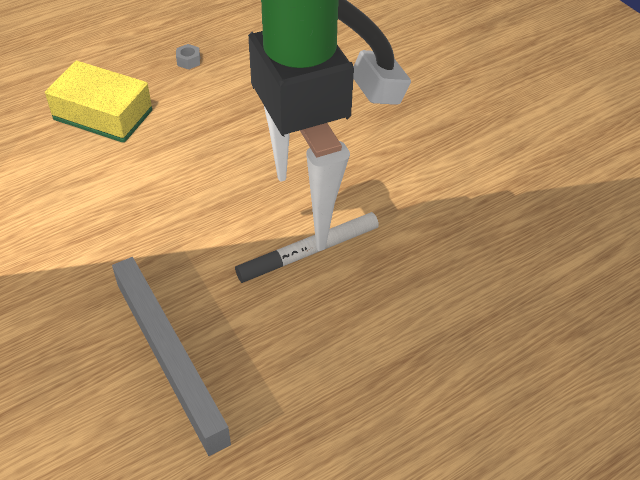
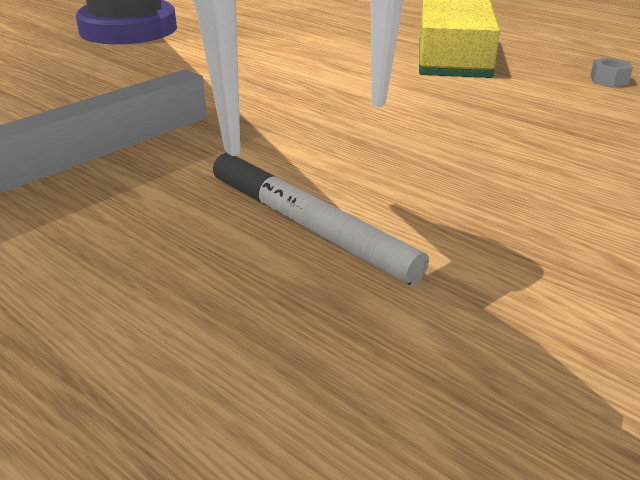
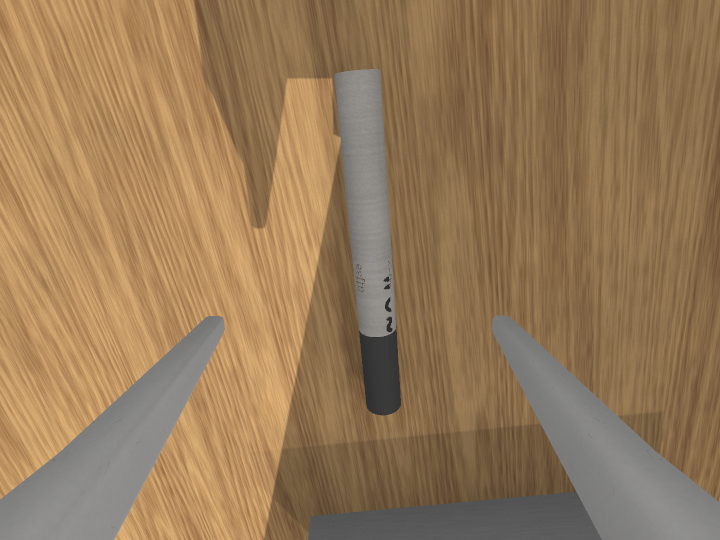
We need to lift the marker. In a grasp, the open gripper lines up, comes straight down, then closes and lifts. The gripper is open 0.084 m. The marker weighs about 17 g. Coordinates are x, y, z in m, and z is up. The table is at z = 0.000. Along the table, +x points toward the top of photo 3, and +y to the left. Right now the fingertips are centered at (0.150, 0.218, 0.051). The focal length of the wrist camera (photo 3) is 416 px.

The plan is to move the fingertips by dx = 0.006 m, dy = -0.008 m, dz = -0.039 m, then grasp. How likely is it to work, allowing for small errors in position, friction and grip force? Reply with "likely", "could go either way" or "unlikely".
could go either way
